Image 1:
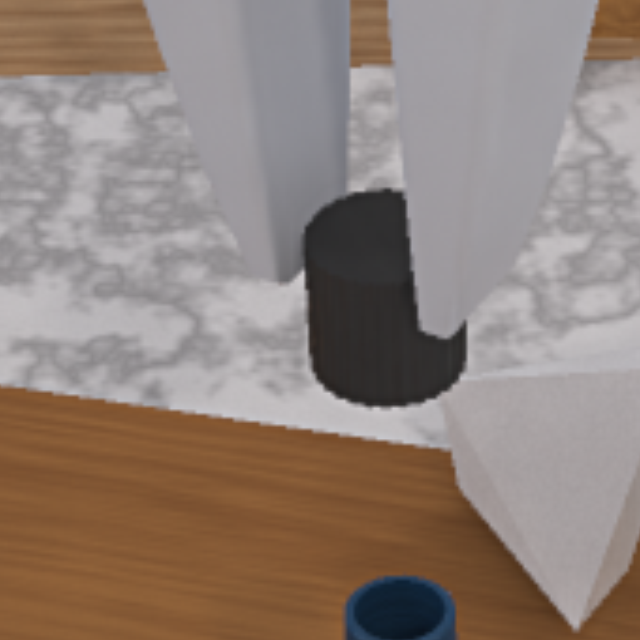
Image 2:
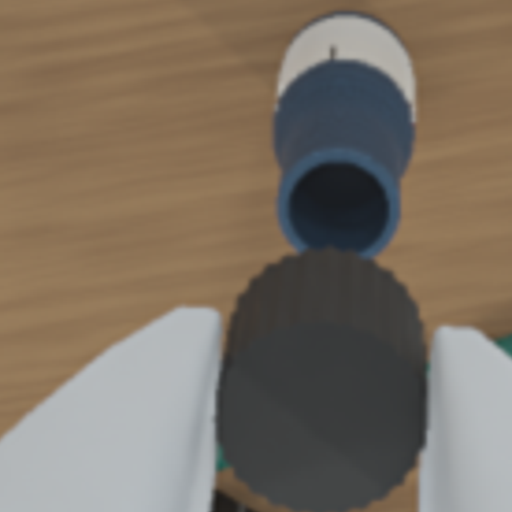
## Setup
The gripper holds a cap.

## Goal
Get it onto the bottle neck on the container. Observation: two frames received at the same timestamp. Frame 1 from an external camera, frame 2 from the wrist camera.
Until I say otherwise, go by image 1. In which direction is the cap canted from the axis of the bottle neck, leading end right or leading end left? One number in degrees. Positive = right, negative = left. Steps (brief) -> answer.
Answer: Leading end at (388, 359)
20 mm back along its center line: (383, 236)
If it were straight, that would be at (383, 236)
The difference has a component of 0.2 px right
At about 7.73 px/mm, that's 0.2 / 7.73 = 0.0 mm
Its back end leans asin(0.0 / 20) = 0° that way
=> 0

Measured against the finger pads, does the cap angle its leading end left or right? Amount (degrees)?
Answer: 0°
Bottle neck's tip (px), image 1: (399, 610)
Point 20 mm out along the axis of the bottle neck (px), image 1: (395, 500)
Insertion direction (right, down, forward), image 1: [0.01, 0.70, 0.71]
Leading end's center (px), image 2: (327, 340)
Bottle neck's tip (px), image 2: (338, 209)
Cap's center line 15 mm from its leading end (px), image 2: (322, 399)
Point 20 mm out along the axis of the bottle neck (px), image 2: (334, 265)
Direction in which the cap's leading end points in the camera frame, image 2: [-0.05, -0.45, 0.89]
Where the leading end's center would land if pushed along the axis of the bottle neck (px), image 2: (336, 206)
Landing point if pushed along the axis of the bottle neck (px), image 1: (399, 607)

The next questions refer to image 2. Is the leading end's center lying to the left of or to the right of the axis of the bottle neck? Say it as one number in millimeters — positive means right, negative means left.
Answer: -0.3
